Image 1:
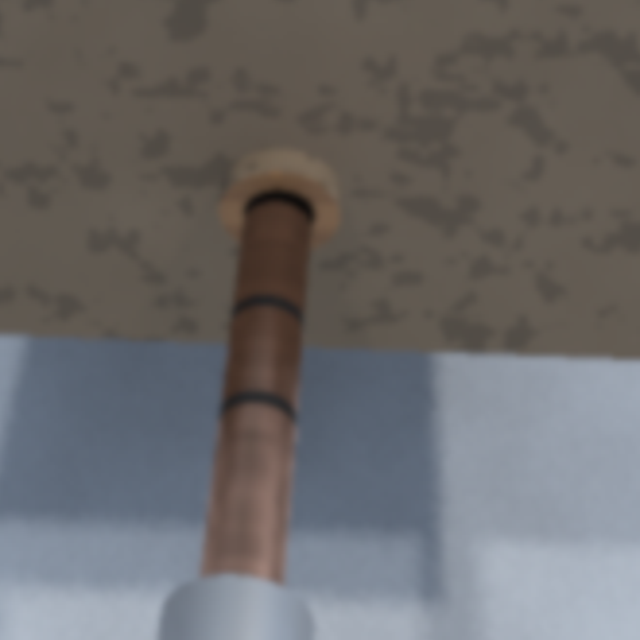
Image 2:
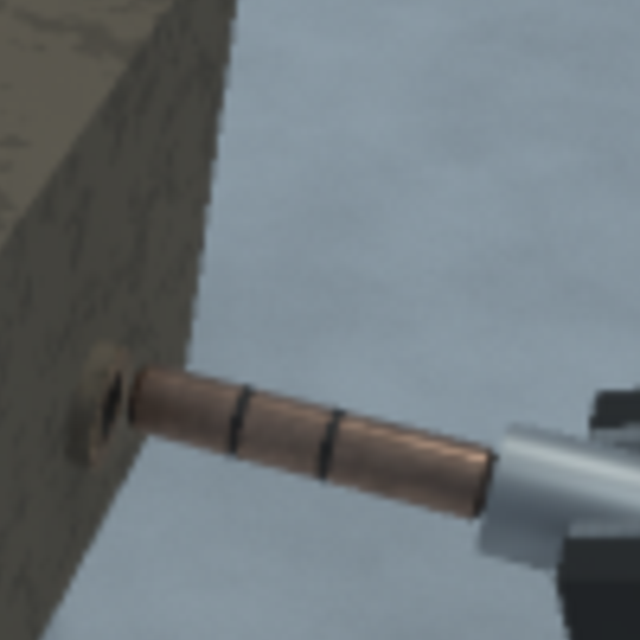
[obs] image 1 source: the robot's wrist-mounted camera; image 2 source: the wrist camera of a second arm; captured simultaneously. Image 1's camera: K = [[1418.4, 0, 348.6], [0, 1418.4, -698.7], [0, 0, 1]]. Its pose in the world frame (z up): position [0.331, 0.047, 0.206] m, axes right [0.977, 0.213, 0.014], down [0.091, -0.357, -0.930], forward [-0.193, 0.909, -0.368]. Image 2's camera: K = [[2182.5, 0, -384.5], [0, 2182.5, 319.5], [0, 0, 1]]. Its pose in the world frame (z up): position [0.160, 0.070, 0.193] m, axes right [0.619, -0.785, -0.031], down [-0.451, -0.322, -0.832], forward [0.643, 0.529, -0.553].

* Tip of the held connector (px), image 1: [277, 218]
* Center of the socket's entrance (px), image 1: [279, 213]
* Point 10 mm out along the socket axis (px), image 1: [270, 325]
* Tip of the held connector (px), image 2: [134, 394]
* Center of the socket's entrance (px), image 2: [110, 408]
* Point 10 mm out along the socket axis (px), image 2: [223, 437]
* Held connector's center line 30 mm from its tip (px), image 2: [493, 487]
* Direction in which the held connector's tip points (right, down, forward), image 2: [-0.88, -0.24, 0.42]
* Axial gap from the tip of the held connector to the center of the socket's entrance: 2.0 mm
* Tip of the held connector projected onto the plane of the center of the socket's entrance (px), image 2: [112, 389]
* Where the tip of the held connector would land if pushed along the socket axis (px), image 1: [279, 197]

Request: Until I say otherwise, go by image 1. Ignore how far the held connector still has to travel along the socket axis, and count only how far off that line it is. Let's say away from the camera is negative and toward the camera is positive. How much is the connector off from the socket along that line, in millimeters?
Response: +2.1 mm

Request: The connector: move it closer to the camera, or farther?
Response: Farther

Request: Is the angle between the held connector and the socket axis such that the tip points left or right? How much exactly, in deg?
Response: Right, 1°

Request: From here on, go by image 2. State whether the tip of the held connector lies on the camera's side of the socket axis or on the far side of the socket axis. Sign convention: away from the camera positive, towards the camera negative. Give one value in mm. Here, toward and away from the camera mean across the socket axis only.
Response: -1.3

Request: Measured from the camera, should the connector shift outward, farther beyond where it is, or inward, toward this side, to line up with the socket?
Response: Outward
